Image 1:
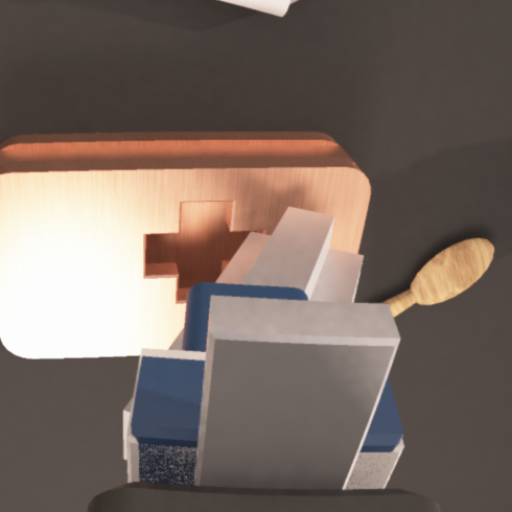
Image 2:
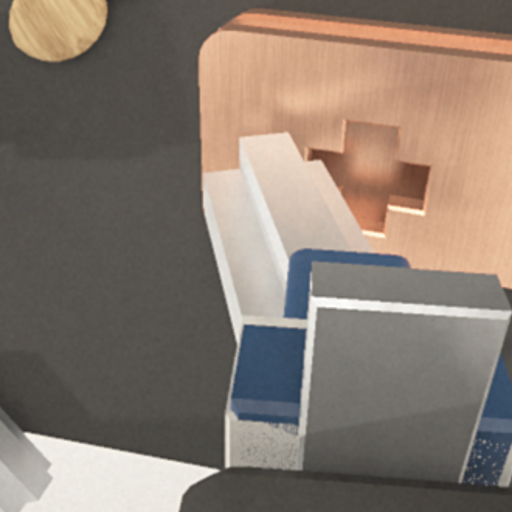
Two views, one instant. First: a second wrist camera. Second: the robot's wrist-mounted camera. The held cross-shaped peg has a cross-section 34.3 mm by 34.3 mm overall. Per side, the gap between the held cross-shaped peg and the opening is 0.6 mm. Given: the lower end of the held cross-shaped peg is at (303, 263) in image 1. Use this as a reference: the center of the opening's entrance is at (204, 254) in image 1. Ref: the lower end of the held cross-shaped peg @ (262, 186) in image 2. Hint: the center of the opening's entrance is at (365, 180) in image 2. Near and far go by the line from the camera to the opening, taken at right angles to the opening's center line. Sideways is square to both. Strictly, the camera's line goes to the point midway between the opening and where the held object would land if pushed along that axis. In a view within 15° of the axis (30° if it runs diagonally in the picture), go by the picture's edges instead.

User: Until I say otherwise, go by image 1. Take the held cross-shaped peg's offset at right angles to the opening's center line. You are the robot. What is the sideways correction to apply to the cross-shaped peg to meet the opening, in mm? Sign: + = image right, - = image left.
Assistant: -27 mm

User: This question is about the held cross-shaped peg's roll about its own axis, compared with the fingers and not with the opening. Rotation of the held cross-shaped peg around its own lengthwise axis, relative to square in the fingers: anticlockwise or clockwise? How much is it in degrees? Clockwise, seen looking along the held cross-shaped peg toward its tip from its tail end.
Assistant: Anticlockwise, 1°

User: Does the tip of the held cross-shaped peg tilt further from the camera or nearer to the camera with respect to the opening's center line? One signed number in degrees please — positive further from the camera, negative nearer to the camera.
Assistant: +18

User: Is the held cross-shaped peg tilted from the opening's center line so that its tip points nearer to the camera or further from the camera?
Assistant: Further
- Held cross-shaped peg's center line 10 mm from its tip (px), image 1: (296, 279)
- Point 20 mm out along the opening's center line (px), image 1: (215, 294)
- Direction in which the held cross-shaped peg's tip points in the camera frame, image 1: [0.37, -0.36, 0.86]
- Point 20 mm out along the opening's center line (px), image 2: (355, 216)
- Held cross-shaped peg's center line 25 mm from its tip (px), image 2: (285, 241)
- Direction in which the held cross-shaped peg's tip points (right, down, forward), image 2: [-0.26, -0.55, 0.79]
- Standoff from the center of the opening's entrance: 10 mm
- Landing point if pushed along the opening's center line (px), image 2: (271, 171)
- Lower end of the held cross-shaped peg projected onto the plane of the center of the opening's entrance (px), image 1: (294, 246)

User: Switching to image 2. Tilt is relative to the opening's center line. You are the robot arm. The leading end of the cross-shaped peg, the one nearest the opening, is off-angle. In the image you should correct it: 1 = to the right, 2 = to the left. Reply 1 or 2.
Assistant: 1
